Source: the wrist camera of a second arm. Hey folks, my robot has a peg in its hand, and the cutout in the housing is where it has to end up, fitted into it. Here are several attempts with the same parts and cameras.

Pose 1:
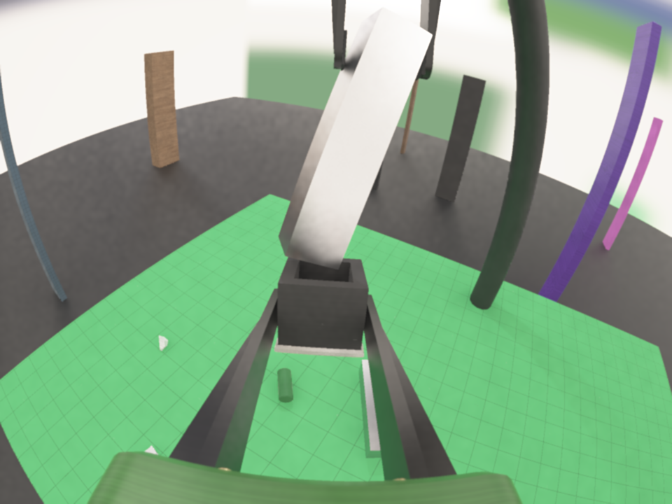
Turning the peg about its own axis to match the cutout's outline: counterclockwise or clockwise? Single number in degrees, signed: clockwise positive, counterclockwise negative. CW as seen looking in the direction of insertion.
16

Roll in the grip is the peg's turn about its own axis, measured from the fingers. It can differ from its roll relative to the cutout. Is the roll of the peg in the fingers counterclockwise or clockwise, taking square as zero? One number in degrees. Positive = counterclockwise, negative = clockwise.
16
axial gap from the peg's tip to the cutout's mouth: 7.2 mm

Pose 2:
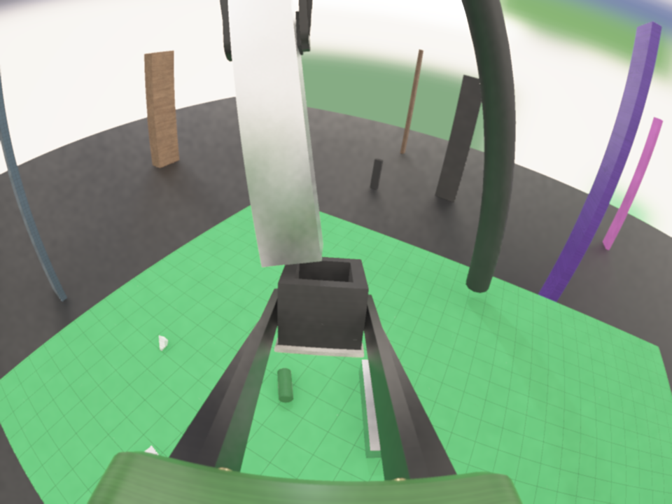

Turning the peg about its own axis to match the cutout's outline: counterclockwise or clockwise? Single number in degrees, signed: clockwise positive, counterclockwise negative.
0

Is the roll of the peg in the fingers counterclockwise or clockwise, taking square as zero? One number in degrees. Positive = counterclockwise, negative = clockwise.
0
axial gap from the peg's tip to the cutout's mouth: 8.1 mm

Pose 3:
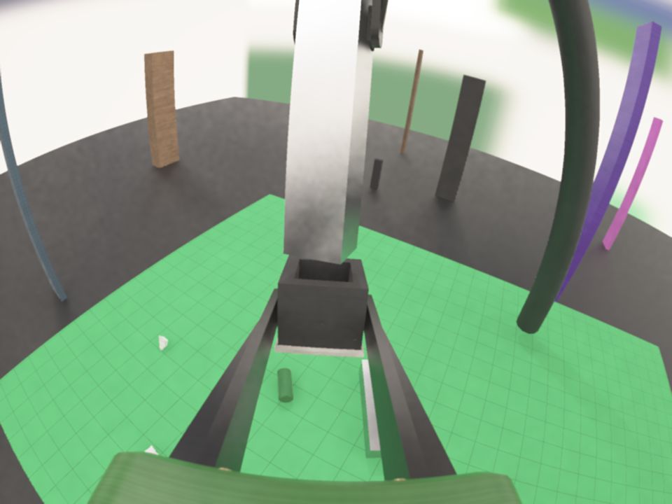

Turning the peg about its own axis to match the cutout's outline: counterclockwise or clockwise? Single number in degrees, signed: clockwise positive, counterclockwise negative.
-19

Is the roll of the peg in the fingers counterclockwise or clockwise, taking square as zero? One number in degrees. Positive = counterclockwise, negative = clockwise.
-4
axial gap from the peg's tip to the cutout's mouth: 11.4 mm

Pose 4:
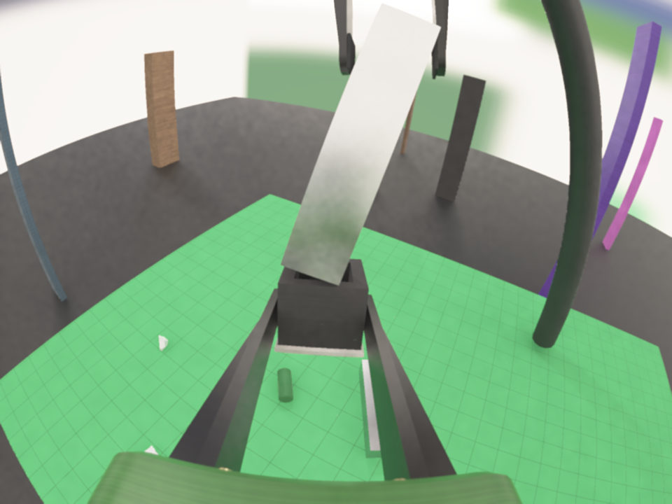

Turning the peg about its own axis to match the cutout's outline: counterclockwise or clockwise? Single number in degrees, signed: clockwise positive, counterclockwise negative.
0

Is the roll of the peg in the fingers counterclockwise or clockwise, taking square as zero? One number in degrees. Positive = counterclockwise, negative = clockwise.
13
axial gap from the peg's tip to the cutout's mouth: 4.4 mm

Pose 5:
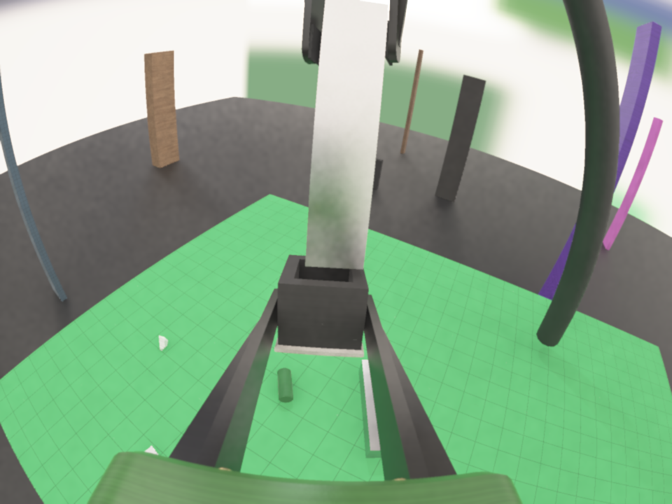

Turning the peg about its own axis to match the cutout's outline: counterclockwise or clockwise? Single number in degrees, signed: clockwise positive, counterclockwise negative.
3

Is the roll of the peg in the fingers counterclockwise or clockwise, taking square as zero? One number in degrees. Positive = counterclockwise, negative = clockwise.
22
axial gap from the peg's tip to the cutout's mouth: 5.6 mm

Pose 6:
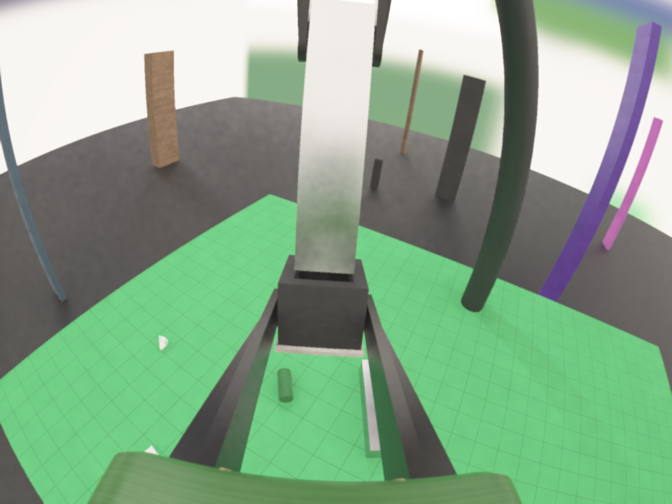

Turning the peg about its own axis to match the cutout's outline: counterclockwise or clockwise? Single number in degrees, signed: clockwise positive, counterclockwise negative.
0

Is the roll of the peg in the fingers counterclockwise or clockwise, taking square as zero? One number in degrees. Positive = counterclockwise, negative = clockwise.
0
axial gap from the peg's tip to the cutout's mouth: 4.2 mm

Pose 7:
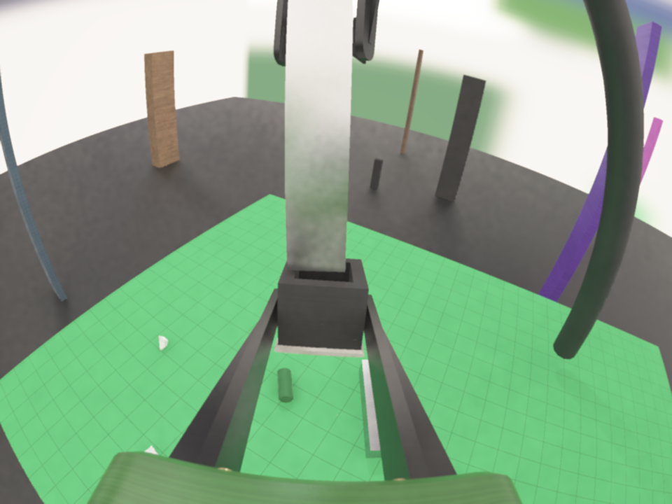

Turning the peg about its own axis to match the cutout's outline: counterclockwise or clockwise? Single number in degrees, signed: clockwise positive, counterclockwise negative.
-2

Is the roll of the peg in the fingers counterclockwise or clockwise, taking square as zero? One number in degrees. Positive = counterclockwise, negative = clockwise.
24
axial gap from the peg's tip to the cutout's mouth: 3.8 mm

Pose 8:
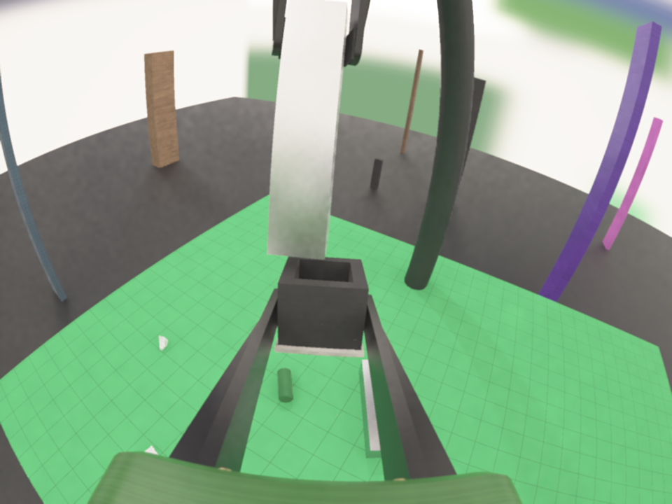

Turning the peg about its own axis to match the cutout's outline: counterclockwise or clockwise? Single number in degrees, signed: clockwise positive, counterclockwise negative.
-3

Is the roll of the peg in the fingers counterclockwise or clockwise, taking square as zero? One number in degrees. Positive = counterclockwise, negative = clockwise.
-16
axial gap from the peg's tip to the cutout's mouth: 8.2 mm
